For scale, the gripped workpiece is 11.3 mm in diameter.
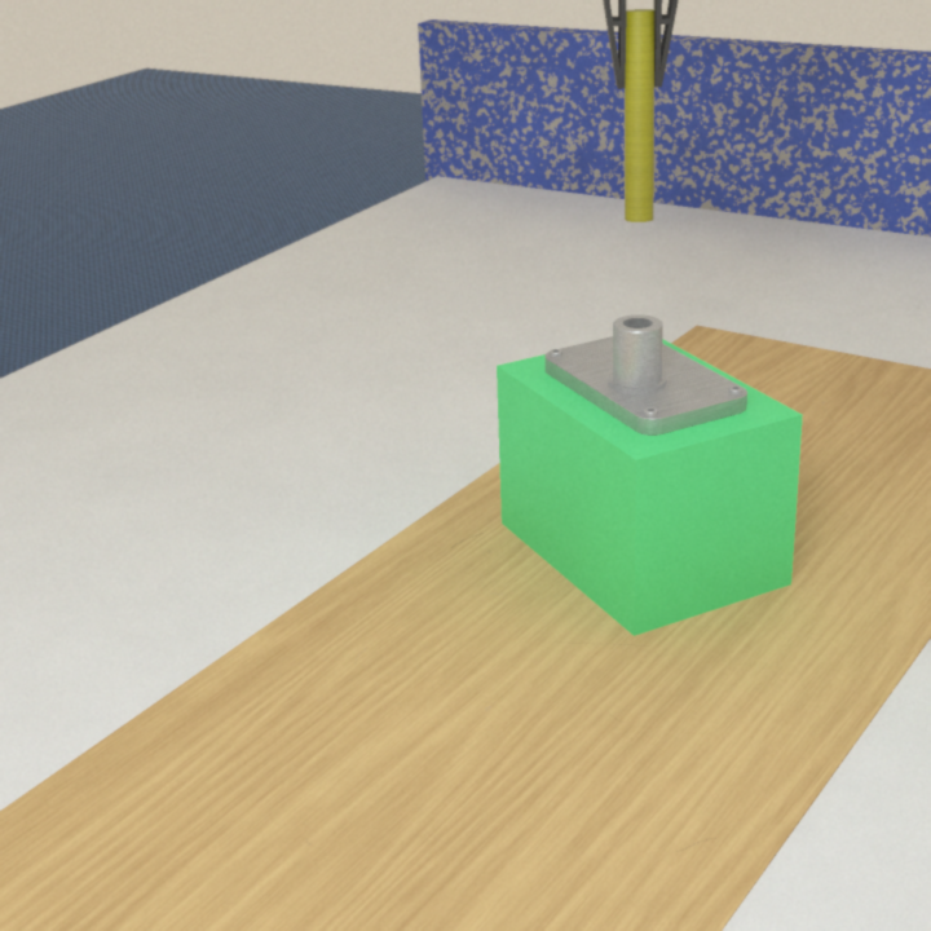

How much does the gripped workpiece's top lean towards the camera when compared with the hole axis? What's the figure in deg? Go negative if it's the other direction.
-5
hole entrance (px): (637, 323)
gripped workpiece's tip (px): (639, 219)
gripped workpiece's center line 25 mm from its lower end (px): (639, 155)
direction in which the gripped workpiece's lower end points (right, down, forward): [0.04, 0.93, 0.36]
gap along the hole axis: 42.6 mm
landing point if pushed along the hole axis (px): (638, 321)
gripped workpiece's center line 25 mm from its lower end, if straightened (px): (640, 156)
